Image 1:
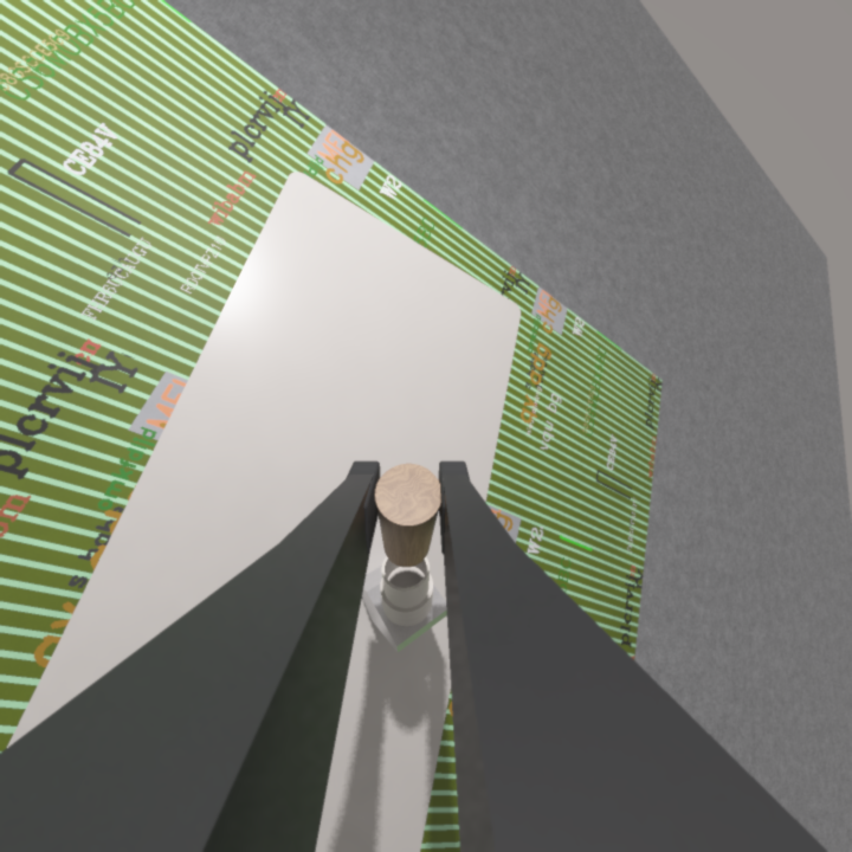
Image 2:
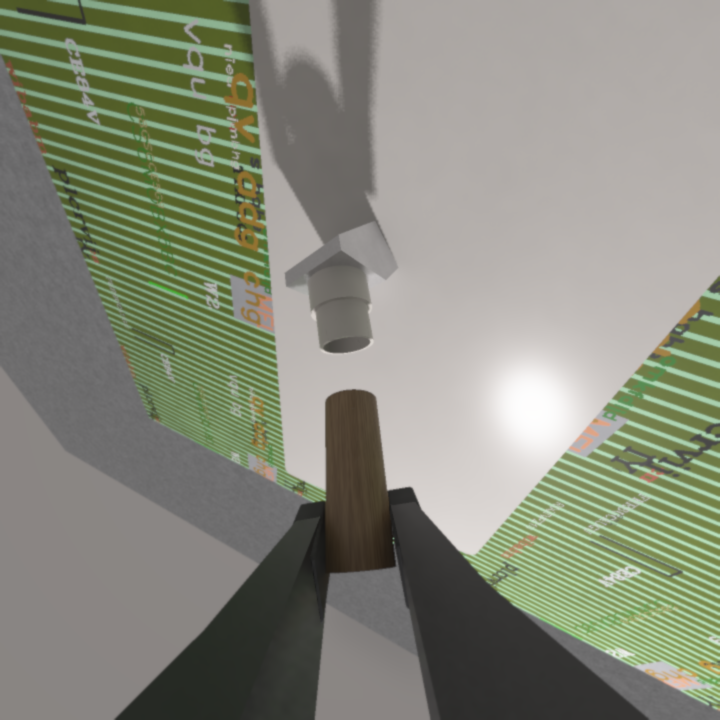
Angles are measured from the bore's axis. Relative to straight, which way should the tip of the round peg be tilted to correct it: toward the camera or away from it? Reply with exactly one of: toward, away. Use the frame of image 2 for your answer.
toward
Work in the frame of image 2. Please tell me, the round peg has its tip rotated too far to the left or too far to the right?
Too far to the right.
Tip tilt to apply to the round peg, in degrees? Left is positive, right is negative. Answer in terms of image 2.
+4°
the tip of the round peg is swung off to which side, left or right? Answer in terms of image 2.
right
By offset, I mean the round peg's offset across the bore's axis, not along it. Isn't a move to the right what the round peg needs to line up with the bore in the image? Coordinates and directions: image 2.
Yes
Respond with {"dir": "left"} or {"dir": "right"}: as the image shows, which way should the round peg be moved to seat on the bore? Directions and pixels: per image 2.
{"dir": "right"}
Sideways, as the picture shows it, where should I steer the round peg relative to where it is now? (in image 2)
Further right
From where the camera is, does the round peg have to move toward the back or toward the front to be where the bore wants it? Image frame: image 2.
back
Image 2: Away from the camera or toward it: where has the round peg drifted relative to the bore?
Toward it
